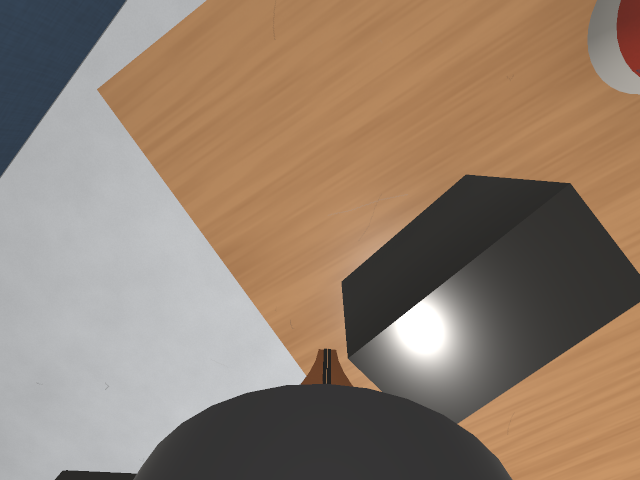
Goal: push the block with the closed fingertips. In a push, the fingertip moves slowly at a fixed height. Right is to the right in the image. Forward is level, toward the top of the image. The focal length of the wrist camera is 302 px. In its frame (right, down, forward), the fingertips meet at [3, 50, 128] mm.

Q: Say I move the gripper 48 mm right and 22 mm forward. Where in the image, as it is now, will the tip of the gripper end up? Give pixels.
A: [446, 312]

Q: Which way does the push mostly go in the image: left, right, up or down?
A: right

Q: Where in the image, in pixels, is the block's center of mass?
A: [452, 285]

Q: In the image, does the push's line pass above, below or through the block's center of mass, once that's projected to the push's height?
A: Through it

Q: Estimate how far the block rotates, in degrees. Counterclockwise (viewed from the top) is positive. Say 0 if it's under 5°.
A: 0

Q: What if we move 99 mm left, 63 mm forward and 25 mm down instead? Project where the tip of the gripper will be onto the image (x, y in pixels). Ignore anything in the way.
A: [115, 201]

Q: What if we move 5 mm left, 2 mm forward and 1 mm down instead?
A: [315, 352]

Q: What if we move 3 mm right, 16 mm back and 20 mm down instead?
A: [334, 362]

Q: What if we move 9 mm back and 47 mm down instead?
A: [328, 320]

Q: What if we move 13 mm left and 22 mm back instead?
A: [298, 399]
